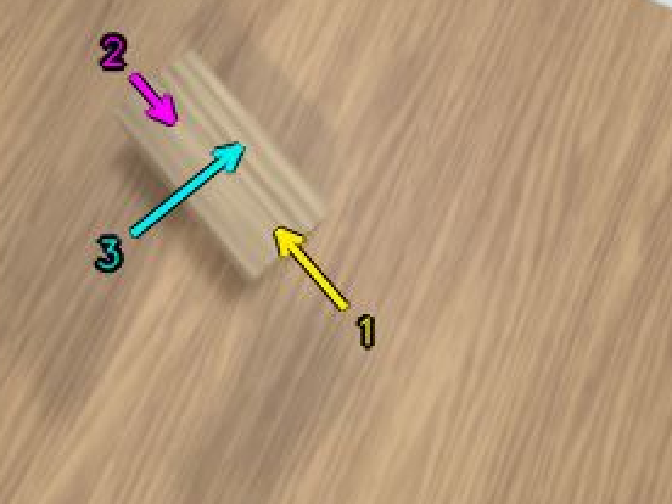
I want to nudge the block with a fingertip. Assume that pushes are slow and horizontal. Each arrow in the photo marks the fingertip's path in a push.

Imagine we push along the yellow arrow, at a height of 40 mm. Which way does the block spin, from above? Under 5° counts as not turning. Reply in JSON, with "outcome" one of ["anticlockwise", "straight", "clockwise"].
{"outcome": "straight"}
